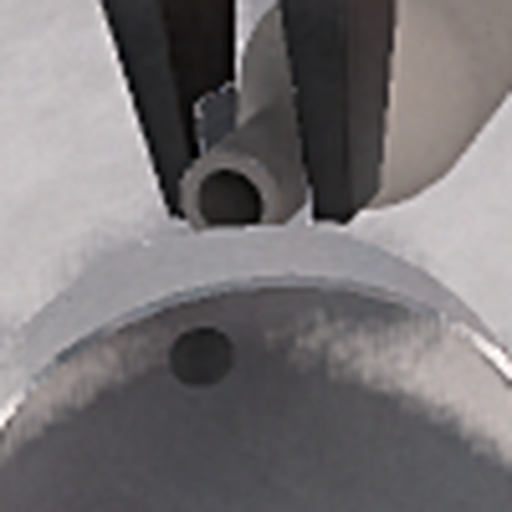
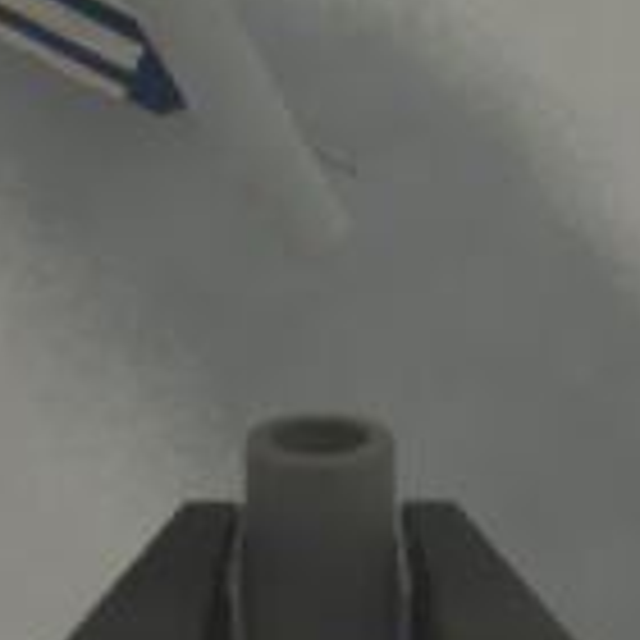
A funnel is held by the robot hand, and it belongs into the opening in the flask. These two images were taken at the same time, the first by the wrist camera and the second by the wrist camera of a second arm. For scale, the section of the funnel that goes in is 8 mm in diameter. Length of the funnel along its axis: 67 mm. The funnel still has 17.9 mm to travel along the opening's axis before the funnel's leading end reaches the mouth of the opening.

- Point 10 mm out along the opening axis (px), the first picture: [198, 230]
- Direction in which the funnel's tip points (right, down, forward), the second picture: [0.50, 0.86, 0.10]
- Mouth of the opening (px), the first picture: [229, 203]
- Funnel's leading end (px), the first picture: [172, 253]
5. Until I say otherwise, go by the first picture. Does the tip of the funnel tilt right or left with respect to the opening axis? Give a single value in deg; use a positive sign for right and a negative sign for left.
-30
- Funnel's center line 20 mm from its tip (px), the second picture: [206, 49]
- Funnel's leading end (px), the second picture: [319, 245]
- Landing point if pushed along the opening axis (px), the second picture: [319, 437]
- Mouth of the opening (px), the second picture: [320, 436]
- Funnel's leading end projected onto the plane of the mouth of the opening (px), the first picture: [229, 202]
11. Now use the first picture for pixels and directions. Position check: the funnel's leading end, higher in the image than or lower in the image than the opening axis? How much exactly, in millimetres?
Higher, 0.1 mm
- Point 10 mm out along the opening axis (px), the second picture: [320, 330]
